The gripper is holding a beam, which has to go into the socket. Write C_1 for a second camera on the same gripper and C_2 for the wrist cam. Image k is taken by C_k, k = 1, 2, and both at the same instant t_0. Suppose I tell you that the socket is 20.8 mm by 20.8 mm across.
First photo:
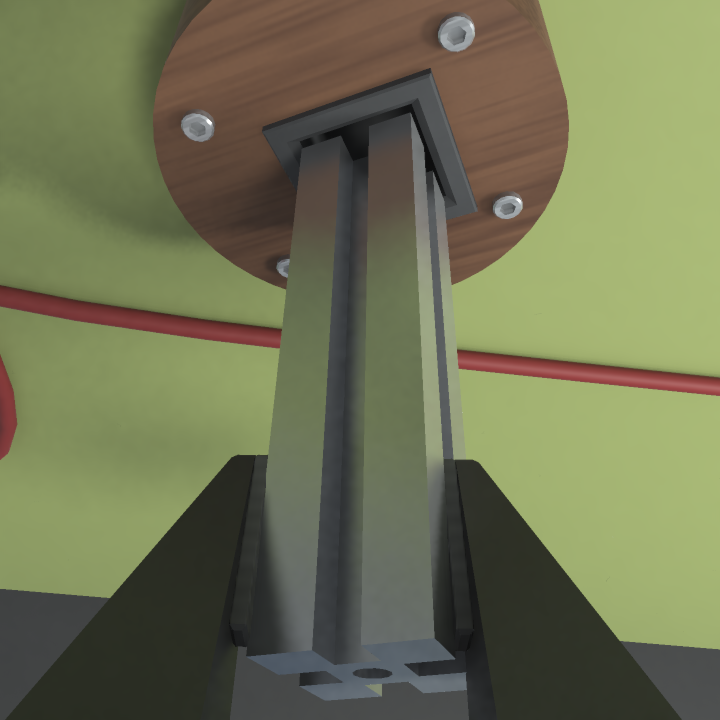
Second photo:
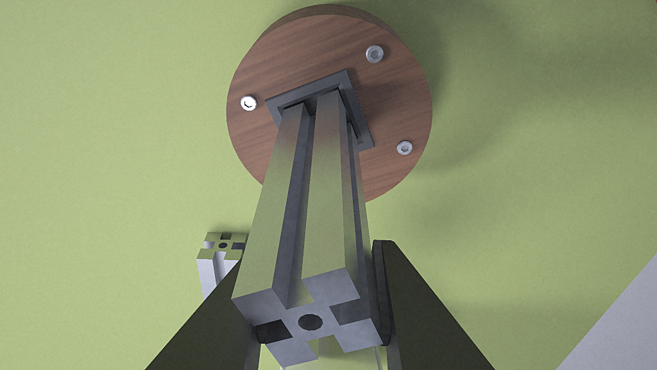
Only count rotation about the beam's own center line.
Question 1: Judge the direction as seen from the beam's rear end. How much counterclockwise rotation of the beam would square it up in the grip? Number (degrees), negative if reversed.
-22

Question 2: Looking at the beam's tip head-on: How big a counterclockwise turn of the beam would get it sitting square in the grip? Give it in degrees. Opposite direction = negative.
22

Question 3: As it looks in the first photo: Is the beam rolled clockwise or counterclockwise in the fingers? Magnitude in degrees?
Counterclockwise, 22°

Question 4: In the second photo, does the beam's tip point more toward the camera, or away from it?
Away
